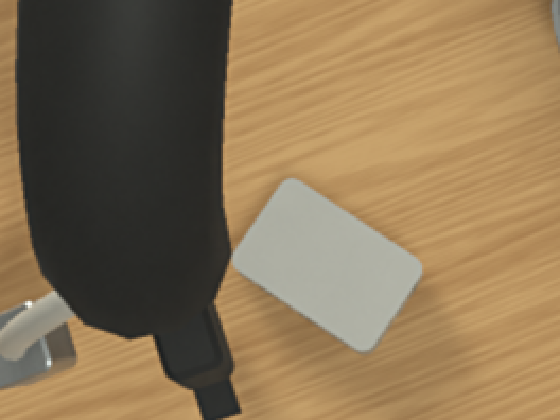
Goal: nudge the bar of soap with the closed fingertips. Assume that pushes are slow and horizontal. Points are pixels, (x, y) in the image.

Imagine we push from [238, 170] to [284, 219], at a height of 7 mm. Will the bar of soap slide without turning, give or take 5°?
Yes.
